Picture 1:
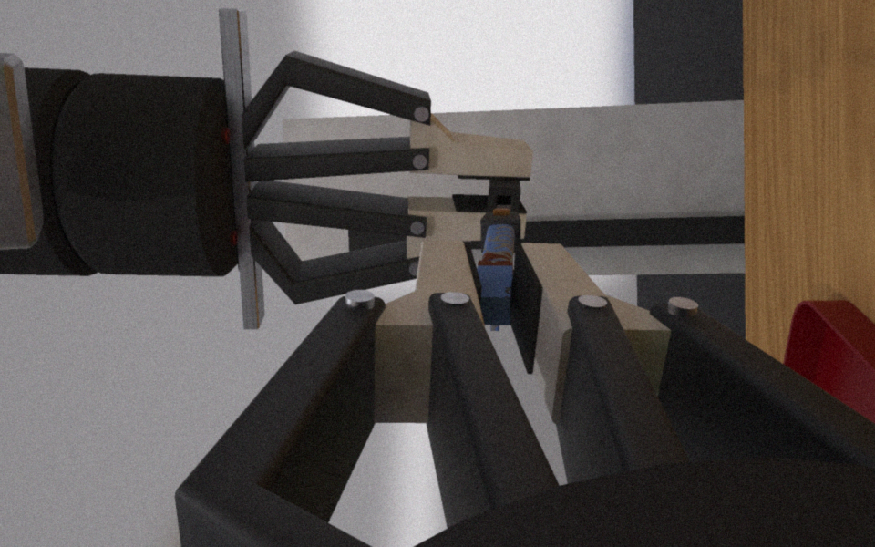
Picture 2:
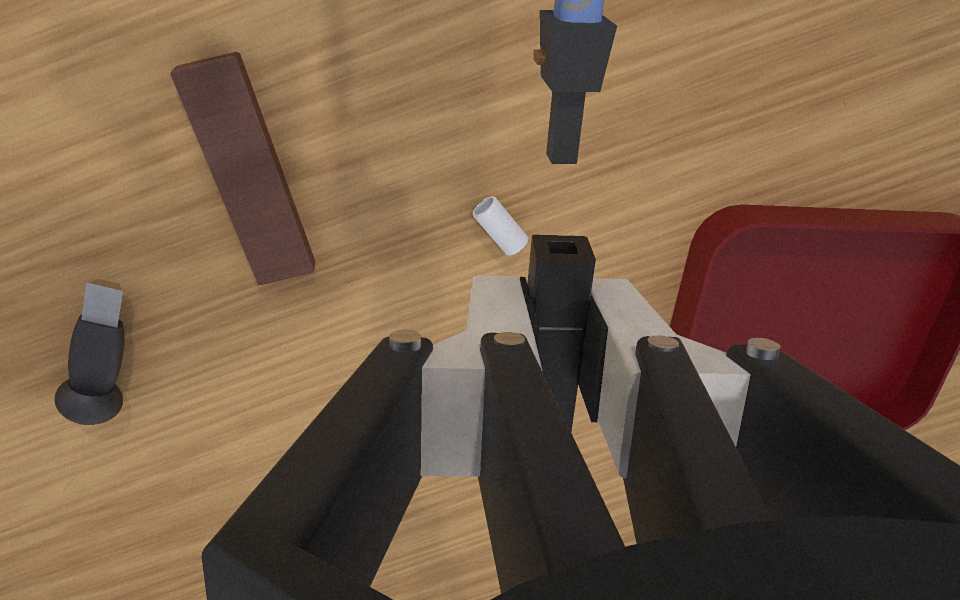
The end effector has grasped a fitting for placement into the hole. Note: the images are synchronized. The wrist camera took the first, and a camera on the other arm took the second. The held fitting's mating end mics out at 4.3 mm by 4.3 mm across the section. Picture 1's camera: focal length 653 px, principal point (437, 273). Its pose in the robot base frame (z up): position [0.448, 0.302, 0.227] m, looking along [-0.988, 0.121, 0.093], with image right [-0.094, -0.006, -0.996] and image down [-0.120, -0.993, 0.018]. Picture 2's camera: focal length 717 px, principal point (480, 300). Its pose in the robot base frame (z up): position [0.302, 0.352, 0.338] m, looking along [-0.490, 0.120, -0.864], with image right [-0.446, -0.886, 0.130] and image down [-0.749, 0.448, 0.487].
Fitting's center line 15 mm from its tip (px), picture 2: (571, 67)

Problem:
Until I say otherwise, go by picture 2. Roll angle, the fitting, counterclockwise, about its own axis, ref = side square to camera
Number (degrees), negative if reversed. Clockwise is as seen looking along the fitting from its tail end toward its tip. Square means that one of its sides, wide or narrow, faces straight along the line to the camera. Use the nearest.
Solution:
15.1
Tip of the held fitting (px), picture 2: (561, 159)
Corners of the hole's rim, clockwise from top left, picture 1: (496, 195), (512, 196), (510, 210), (495, 209)
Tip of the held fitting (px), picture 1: (504, 212)
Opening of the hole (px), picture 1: (503, 203)
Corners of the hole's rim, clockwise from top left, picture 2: (547, 241), (574, 241), (578, 253), (550, 253)
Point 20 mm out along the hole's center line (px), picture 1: (503, 222)
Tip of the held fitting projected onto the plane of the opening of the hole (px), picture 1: (503, 197)

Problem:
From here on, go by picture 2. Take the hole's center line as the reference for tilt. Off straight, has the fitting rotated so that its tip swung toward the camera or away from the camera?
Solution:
Away from the camera
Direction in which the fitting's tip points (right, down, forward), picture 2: [-0.05, 0.85, 0.53]

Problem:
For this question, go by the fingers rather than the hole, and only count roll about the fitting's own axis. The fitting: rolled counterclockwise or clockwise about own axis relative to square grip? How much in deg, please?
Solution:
Counterclockwise, 5.7°
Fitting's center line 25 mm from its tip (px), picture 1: (500, 239)
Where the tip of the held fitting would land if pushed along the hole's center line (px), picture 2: (551, 247)
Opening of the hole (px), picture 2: (562, 247)
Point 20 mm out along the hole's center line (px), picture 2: (575, 137)
